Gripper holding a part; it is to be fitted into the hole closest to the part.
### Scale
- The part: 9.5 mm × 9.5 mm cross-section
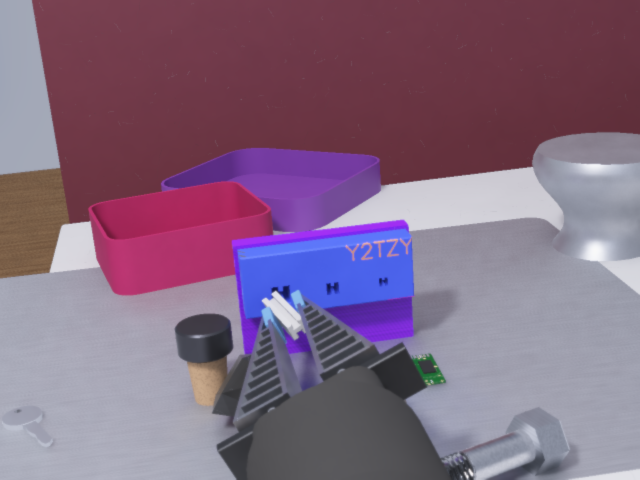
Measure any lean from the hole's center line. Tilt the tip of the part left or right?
Right
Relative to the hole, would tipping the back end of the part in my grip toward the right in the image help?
No
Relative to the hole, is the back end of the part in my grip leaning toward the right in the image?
Yes
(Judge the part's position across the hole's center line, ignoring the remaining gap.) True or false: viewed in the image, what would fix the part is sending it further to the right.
True
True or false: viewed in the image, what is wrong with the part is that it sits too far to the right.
False
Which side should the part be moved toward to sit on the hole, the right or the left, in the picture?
right
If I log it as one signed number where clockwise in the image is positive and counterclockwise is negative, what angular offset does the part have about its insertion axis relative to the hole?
-23°
